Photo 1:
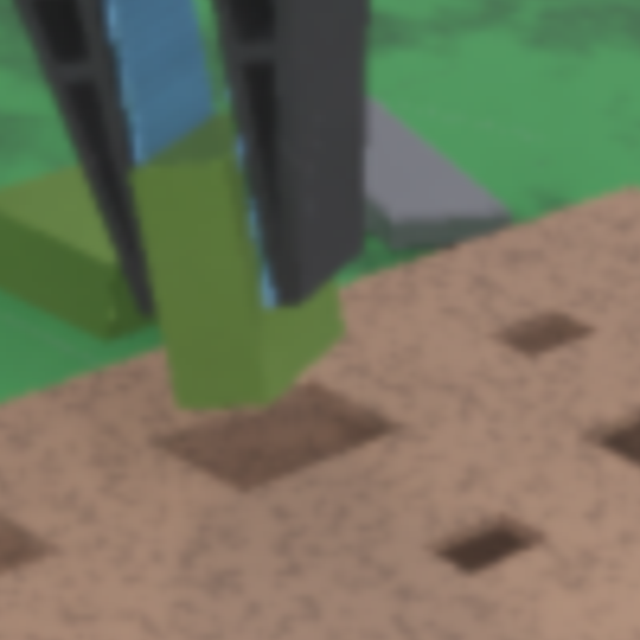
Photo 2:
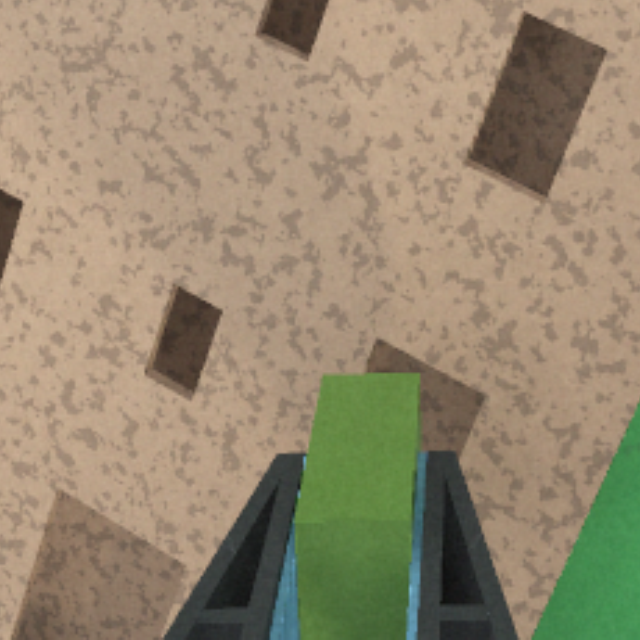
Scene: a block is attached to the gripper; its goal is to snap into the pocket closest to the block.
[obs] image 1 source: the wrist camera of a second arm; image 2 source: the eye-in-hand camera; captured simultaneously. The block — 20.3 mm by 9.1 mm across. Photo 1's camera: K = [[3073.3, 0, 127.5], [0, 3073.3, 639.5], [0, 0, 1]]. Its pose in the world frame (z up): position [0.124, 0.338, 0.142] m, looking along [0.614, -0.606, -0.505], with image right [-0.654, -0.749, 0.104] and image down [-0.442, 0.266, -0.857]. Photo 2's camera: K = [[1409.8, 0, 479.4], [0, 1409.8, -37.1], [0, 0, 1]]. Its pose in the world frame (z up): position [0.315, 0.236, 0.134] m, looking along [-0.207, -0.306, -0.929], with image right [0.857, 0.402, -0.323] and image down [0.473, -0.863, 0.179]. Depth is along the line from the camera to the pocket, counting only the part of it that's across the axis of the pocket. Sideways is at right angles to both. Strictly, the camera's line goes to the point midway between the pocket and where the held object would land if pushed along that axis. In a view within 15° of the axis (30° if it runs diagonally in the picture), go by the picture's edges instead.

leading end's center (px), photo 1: (263, 372)
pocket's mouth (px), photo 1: (278, 434)
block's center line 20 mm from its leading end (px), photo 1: (225, 162)
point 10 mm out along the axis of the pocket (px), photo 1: (292, 339)
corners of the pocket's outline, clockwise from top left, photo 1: (146, 441), (311, 380), (407, 428), (242, 493)
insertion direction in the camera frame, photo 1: [-0.10, 0.86, 0.50]
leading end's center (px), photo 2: (374, 469)
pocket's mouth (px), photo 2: (393, 460)
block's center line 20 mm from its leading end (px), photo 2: (358, 610)
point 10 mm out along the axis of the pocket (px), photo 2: (352, 514)
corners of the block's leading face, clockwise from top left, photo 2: (322, 373), (420, 372), (423, 562), (329, 563)
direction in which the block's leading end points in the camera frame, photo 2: [-0.01, -0.23, 0.97]
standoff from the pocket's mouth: 7.6 mm
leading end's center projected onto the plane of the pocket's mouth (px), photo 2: (403, 431)
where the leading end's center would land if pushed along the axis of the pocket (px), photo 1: (253, 445)

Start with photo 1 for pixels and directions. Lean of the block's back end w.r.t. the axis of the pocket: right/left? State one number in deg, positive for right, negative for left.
-18

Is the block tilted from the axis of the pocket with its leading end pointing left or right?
right

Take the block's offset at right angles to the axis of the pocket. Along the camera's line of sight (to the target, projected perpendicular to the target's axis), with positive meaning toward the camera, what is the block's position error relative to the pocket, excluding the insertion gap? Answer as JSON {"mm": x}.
{"mm": 2.9}

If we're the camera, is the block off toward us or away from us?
toward us

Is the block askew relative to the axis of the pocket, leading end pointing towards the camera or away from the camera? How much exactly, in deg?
towards, 8°

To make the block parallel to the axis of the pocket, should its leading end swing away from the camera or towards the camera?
away

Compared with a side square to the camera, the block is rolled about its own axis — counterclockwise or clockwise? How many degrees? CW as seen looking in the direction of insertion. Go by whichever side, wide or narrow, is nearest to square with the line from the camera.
clockwise, 25°

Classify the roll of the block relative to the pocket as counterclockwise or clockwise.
counterclockwise

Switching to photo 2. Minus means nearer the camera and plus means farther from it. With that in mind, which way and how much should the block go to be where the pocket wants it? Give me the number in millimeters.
+3.6 mm

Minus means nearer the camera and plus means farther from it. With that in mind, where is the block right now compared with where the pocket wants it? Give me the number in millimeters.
-3.6 mm
